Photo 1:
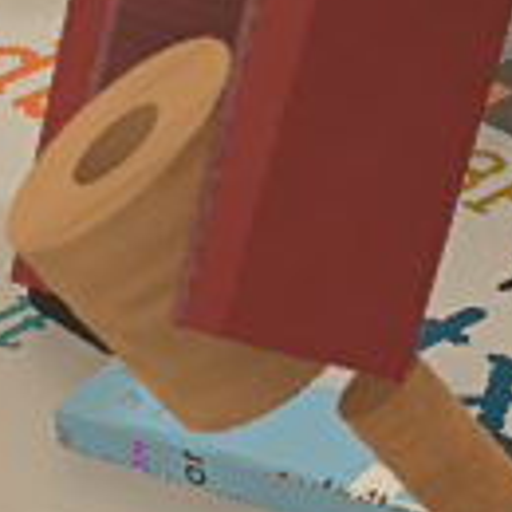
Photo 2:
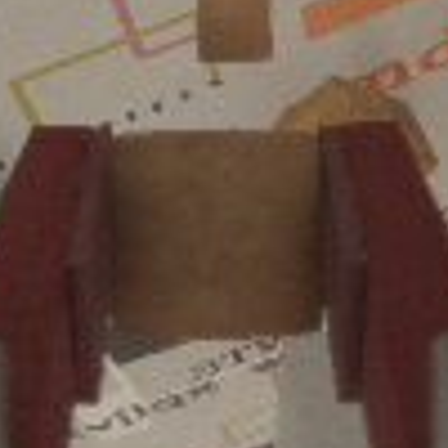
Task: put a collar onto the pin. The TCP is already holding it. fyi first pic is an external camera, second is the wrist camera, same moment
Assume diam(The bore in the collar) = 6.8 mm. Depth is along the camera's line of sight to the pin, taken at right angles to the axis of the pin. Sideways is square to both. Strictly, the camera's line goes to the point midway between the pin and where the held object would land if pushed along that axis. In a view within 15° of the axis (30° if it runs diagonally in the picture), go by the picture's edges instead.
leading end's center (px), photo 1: (285, 330)
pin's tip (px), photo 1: (376, 382)
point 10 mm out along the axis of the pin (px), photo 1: (279, 273)
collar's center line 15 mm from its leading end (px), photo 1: (131, 161)
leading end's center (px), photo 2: (215, 135)
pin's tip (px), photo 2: (234, 58)
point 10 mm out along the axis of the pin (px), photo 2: (236, 177)
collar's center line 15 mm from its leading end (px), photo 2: (217, 311)
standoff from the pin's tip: 6.4 mm
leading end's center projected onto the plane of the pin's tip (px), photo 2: (214, 61)
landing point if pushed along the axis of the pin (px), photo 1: (347, 398)

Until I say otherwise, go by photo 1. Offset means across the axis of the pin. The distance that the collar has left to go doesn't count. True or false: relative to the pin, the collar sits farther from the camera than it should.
True

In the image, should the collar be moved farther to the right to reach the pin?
Yes

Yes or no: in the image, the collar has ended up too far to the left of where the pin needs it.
Yes
